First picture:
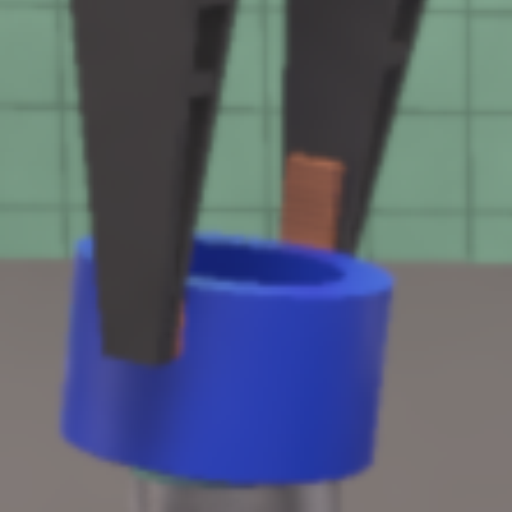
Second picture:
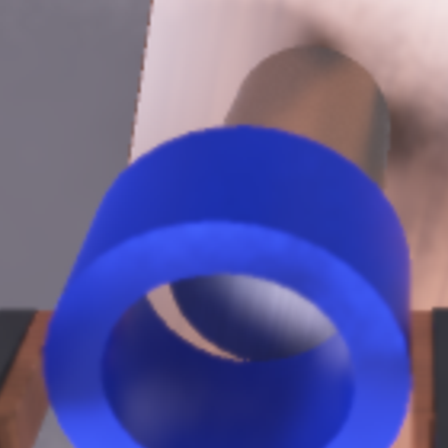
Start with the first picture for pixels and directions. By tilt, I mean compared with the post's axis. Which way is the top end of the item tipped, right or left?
It's tipped right.
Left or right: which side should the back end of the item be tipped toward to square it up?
Left
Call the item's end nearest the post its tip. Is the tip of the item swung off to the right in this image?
No.
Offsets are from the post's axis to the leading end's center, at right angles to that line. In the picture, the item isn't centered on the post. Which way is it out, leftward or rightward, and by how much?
Leftward, 1.9 mm
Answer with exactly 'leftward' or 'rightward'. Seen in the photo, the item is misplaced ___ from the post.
leftward
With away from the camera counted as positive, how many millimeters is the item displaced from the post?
-1.0 mm
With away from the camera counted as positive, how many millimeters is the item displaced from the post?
-1.0 mm
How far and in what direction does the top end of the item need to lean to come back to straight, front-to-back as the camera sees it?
3° away from the camera
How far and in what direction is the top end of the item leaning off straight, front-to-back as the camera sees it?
3° toward the camera
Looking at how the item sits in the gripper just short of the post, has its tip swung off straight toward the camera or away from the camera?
Its tip has swung 3° away from the camera.
